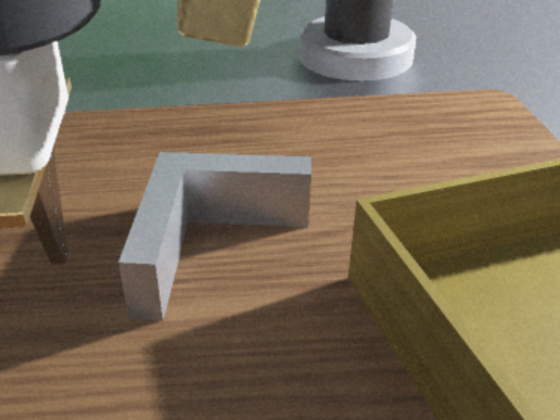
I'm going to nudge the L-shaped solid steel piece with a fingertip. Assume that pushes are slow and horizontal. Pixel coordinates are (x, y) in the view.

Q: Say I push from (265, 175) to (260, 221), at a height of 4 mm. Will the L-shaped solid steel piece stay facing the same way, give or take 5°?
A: No.
